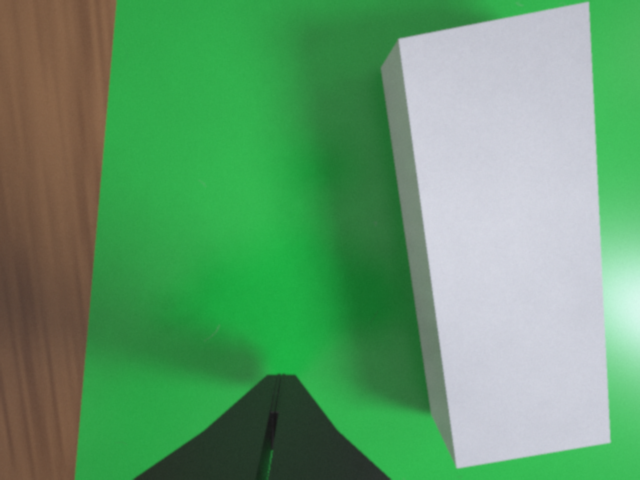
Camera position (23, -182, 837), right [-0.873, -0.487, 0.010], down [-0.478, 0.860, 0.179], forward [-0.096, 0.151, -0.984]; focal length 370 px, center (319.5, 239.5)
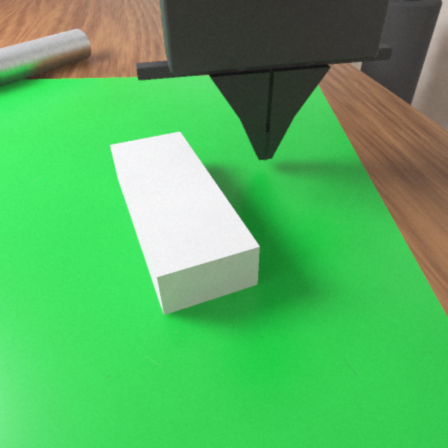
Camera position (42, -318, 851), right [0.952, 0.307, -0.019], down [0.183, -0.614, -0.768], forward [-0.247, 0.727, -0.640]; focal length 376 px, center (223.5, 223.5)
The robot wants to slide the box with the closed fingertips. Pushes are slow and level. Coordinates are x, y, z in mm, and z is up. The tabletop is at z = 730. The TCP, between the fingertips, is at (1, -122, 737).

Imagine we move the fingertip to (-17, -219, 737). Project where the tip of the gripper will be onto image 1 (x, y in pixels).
(521, 119)

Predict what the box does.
It slides, and turns clockwise by about 30° (seen from above).

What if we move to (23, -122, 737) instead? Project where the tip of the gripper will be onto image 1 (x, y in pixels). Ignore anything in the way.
(216, 357)
